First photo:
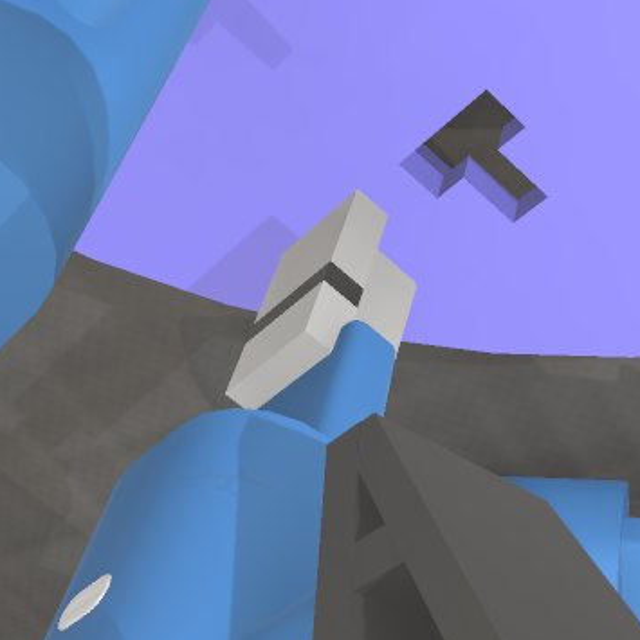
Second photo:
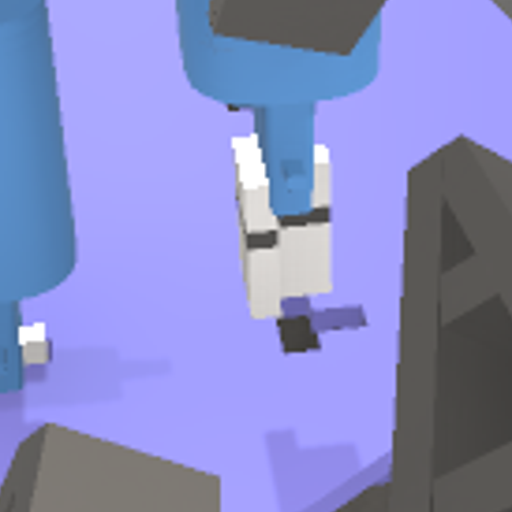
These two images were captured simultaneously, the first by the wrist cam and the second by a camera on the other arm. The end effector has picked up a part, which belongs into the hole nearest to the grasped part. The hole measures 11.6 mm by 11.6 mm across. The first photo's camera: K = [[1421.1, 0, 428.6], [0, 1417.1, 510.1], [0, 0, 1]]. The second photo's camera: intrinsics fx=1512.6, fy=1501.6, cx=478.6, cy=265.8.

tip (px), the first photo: [363, 256]
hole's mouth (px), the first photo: [486, 169]
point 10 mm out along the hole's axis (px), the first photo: [471, 234]
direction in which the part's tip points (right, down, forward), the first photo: [0.17, -0.72, 0.68]
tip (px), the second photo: [288, 289]
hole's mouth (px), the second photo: [321, 320]
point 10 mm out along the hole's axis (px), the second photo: [321, 260]
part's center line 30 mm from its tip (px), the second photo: [280, 77]
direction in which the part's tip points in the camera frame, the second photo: [-0.05, 0.79, 0.61]
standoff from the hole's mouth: 12.0 mm
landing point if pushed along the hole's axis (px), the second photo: [289, 363]
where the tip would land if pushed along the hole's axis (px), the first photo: [388, 178]
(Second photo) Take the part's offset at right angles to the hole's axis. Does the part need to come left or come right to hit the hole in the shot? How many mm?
Right, 4.1 mm
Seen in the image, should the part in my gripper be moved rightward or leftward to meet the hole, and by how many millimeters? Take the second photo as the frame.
Rightward, 4.1 mm
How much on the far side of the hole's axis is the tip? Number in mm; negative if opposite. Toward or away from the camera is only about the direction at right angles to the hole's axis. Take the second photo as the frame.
-8.4
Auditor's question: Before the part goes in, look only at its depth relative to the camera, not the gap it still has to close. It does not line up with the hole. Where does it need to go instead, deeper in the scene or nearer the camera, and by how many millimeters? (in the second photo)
Deeper in the scene, 8.4 mm
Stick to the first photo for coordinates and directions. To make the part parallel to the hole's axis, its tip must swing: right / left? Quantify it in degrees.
left, 1°
